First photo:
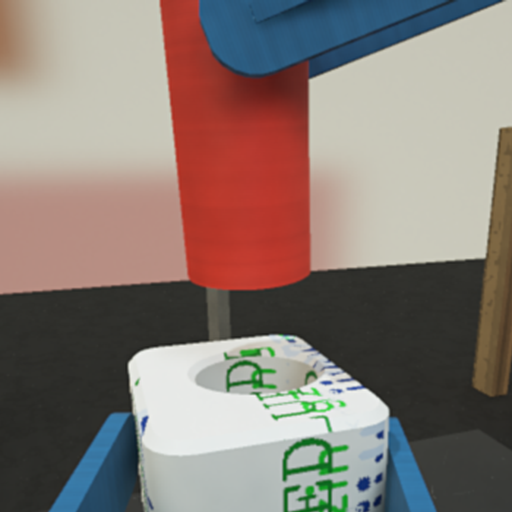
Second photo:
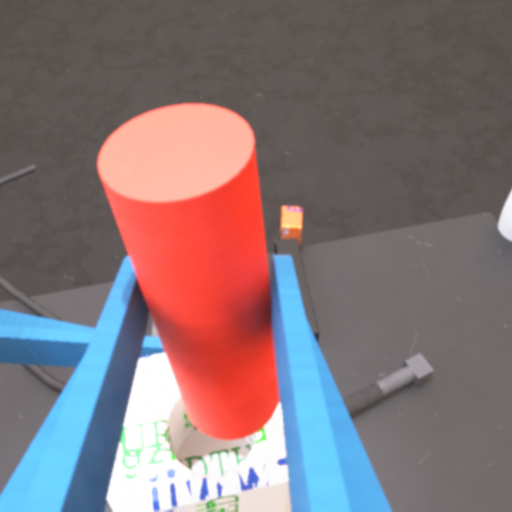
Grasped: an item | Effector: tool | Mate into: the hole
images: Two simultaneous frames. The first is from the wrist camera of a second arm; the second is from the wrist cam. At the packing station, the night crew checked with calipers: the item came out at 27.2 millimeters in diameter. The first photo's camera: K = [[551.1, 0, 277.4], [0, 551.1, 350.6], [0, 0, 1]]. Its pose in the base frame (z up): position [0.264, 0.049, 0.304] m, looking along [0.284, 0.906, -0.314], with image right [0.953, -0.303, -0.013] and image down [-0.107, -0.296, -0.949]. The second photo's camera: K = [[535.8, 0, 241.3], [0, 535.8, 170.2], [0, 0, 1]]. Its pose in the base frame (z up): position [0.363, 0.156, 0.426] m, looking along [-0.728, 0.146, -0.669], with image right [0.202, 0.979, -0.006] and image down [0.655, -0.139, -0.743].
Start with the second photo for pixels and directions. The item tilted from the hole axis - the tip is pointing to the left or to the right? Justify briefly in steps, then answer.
Tip at [231, 389]
50 mm back along its center line: [205, 274]
If it were straight, that would be at [231, 278]
The difference has a component of 26.1 px to the left
At about 4.66 px/mm, that's 26.1 / 4.66 = 5.6 mm
Its back end leans asin(5.6 / 50) = 6° that way, so its tip points to the right
=> Right
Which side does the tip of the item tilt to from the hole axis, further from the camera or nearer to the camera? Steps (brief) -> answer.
Tip at [231, 389]
50 mm back along its center line: [205, 274]
If it were straight, that would be at [231, 278]
The difference has a component of 6.2 px further from the camera
At about 3.78 px/mm, that's 6.2 / 3.78 = 1.6 mm
Its back end leans asin(1.6 / 50) = 2° that way, so its tip points nearer to the camera
=> Nearer
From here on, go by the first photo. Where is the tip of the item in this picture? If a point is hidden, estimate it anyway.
[249, 271]
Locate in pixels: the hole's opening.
[256, 369]
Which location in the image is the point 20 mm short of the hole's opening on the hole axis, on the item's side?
[253, 280]
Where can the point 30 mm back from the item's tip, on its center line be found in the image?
[241, 125]
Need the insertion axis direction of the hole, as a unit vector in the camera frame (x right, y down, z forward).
[0.02, 0.95, 0.30]
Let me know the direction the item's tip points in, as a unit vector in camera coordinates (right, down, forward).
[0.03, 0.91, 0.41]
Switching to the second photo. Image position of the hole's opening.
[211, 423]
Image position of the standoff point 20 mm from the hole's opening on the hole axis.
[209, 392]
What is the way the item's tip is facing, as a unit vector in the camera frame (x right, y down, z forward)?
[0.10, 0.76, 0.64]
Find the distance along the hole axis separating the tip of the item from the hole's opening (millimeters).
21.0 mm
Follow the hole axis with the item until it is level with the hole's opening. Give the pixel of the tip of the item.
[232, 422]
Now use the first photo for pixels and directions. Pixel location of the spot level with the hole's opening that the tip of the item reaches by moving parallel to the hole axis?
[252, 360]
